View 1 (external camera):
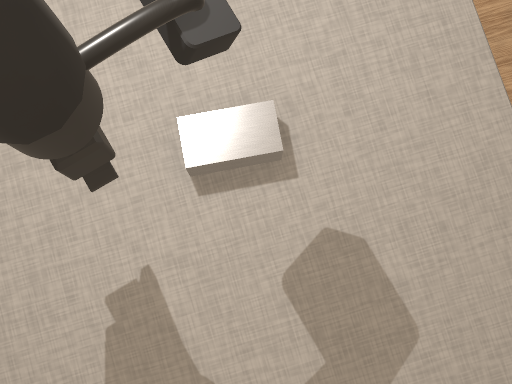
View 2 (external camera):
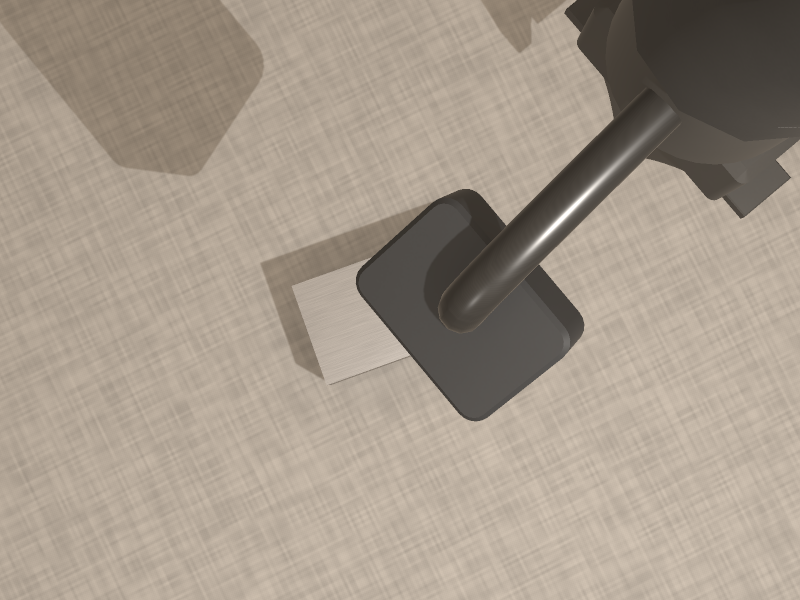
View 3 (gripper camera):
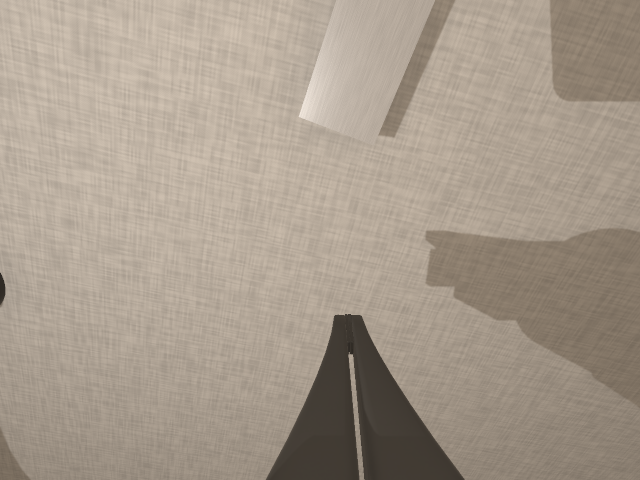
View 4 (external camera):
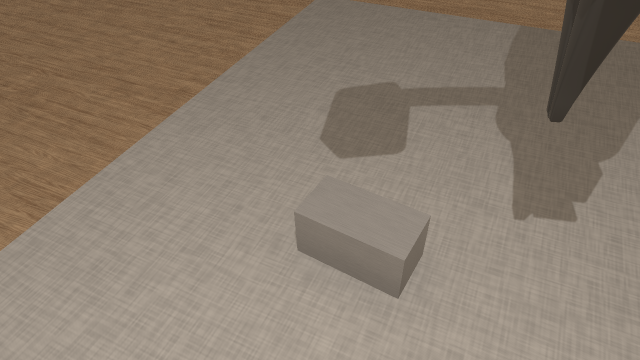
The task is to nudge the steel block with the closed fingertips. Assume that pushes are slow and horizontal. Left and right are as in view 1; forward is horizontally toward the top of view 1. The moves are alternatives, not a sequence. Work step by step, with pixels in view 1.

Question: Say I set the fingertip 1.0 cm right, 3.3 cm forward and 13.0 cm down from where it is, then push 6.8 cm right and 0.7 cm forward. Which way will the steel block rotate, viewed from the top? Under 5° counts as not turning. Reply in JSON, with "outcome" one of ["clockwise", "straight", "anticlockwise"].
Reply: Center of mass: (230, 139)
Path: (140, 146) to (207, 139)
Looking along the push, its line passes 0.1 cm right of the center of mass.
That leaves almost no lever to turn it.
Answer: {"outcome": "straight"}

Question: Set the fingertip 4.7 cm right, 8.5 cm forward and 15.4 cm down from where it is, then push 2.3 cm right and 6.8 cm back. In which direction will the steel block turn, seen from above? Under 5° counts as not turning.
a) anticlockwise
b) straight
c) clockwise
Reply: Center of mass: (230, 139)
Path: (180, 103) to (201, 166)
Looking along the push, its line passes 3.8 cm right of the center of mass.
Pushing on the right turns it counterclockwise.
Answer: a

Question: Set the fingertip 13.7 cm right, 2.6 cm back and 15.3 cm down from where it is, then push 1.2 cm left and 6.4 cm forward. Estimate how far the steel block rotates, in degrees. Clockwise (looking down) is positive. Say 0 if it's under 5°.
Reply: Center of mass: (230, 139)
Path: (265, 207) to (254, 146)
Looking along the push, its line passes 2.3 cm right of the center of mass.
Pushing on the right turns it counterclockwise.
Answer: -27

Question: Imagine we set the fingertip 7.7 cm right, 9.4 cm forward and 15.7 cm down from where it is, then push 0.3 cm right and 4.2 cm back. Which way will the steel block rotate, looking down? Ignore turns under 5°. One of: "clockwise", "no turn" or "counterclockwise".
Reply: Center of mass: (230, 139)
Path: (209, 95) to (212, 134)
Looking along the push, its line passes 1.9 cm right of the center of mass.
Pushing on the right turns it counterclockwise.
Answer: counterclockwise

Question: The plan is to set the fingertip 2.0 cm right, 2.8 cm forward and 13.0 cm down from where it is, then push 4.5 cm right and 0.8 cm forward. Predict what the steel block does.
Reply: Center of mass: (230, 139)
Path: (150, 151) to (195, 143)
The line of the push goes through the center of mass.
That leaves almost no lever to turn it.
Answer: It slides along with almost no turn.
